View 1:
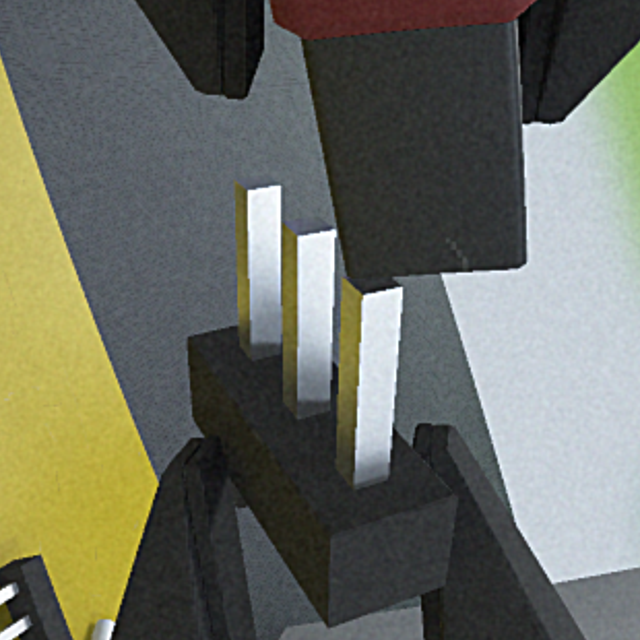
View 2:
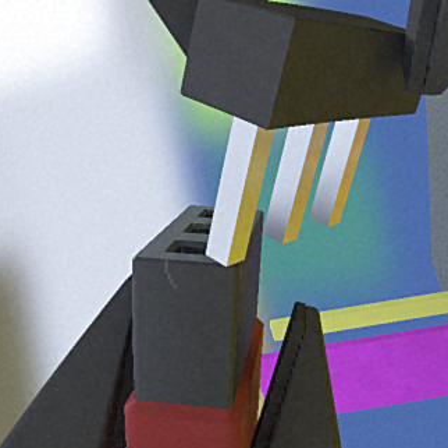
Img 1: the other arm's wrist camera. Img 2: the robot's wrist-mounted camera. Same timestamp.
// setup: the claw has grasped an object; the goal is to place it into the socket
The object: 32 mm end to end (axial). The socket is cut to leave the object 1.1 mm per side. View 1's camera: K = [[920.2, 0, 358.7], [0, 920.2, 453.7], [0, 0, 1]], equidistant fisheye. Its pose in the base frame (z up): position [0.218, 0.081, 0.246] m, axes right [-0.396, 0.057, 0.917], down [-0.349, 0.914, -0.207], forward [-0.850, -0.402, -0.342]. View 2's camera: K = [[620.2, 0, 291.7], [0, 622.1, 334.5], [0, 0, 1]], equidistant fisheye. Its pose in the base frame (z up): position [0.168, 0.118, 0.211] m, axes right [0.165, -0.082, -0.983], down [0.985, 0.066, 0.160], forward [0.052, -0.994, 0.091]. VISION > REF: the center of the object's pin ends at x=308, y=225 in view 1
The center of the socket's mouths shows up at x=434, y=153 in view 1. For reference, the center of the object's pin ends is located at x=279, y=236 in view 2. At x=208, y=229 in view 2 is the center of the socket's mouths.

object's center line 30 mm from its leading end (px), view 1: x=305, y=482
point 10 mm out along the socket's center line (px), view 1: x=443, y=238
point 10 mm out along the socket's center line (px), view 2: x=212, y=166
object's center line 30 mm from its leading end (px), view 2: x=334, y=30
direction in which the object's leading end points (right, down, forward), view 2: [-0.24, 0.81, 0.54]
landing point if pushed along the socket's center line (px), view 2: x=278, y=247
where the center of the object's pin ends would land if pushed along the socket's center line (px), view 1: x=305, y=211
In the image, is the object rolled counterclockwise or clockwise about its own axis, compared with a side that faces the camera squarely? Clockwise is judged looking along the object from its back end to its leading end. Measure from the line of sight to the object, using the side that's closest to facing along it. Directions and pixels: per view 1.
clockwise
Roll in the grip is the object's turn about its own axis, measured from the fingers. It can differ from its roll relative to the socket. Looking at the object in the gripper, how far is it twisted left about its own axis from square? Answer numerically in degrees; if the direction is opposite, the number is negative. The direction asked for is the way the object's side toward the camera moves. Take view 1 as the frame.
-33
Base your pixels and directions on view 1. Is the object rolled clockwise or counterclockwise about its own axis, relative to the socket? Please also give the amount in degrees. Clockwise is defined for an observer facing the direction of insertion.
clockwise, 32°
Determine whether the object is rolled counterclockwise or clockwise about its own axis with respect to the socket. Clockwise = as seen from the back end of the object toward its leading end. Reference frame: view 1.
clockwise
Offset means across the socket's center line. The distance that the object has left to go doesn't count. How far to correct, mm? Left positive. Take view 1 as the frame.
-12.5 mm
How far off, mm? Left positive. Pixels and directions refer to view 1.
12.5 mm
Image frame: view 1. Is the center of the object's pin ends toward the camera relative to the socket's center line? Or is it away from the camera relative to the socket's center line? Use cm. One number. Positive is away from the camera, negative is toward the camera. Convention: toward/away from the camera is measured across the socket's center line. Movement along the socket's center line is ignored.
-0.66
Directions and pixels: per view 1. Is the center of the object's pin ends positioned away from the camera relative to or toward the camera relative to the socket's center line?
toward
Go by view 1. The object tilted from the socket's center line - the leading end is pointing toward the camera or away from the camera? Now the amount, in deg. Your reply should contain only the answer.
away, 10°
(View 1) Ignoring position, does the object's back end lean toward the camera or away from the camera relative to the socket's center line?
toward
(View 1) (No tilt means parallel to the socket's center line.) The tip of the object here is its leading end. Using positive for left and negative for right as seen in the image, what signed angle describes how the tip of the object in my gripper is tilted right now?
-11°
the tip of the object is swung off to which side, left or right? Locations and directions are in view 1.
right
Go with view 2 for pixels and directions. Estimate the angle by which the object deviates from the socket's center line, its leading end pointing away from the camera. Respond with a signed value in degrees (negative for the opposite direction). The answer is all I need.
12
